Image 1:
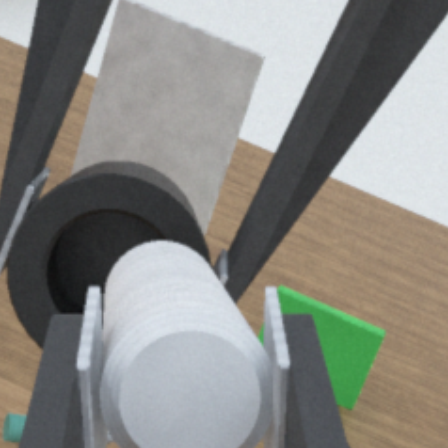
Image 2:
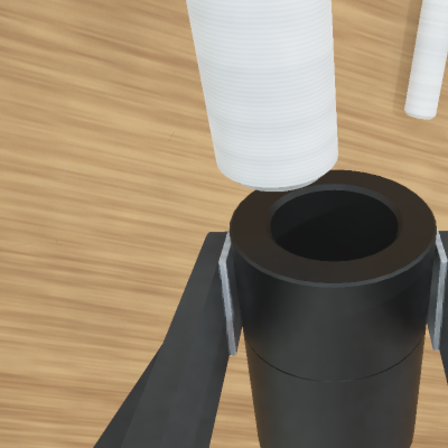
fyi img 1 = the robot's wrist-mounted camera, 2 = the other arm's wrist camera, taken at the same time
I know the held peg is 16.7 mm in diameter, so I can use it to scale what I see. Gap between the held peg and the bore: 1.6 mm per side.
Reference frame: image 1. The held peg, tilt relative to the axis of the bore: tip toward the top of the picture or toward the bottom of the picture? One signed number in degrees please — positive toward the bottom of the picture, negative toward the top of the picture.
0.3
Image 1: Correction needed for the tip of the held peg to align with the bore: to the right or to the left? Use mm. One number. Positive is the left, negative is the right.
7.9
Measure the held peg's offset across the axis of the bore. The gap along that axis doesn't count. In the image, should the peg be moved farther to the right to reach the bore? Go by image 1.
No
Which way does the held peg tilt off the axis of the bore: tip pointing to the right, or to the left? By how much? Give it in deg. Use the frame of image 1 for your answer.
2.3° left
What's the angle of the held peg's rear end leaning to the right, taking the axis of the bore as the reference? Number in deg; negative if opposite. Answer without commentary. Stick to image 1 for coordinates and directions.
2.3
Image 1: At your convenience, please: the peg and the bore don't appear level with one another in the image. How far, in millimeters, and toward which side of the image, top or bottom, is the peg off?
Toward the bottom, 1.4 mm
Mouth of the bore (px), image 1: (110,277)
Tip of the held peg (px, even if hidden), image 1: (161,296)
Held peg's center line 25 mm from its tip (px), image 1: (170,327)
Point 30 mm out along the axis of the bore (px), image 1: (100,311)
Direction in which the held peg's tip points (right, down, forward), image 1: [-0.16, -0.25, 0.96]
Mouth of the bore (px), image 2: (334,219)
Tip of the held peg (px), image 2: (279,166)
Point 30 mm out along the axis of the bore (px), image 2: (332,22)
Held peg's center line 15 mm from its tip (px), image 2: (267,62)
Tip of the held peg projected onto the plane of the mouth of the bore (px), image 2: (283,227)
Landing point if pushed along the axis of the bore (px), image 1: (161,285)
